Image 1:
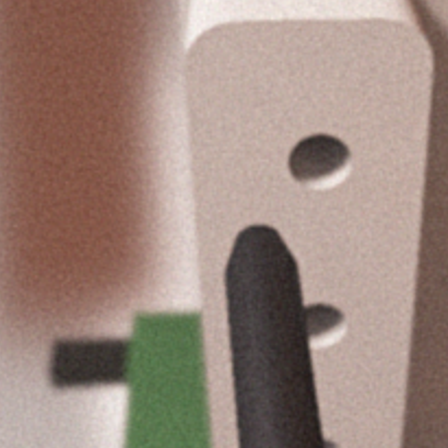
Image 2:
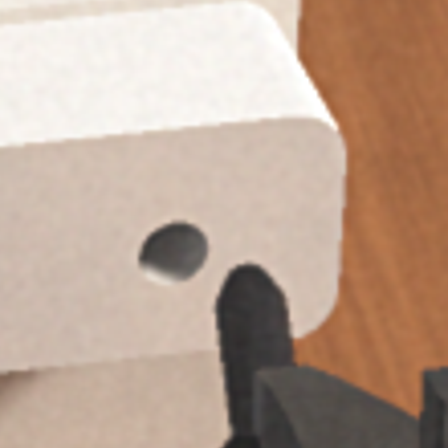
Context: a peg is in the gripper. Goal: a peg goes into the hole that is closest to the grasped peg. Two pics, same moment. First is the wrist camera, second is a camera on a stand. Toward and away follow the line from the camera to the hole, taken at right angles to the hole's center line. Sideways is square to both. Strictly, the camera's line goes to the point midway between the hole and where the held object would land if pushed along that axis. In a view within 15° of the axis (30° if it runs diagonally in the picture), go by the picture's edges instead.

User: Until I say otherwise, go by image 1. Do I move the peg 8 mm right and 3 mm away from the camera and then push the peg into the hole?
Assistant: No. Swing the peg's tail end 3° left and 11° towards the camera, pivoting on its tip. Then make that move, and slide it straight in.
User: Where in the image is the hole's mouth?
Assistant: [319, 161]
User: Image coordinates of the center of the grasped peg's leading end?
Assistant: [257, 240]
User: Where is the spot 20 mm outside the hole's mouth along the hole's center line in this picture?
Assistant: [331, 252]
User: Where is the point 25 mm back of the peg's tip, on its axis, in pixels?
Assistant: [279, 432]
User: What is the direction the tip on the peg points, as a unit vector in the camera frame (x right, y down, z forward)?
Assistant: [-0.11, -0.82, 0.56]
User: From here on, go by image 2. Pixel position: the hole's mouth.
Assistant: [174, 253]
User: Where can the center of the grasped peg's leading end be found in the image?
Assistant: [247, 282]
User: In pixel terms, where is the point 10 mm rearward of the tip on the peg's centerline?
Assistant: [254, 334]
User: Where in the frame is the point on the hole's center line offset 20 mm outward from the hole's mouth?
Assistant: [220, 343]
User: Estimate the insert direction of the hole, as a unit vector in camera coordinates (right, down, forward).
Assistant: [-0.16, -0.54, 0.83]
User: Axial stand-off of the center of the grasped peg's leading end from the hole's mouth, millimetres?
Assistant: 21 mm
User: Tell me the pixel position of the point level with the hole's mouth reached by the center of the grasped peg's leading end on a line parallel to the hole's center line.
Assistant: [198, 189]
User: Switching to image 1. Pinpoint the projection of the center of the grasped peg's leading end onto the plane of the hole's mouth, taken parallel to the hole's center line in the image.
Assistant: [255, 146]
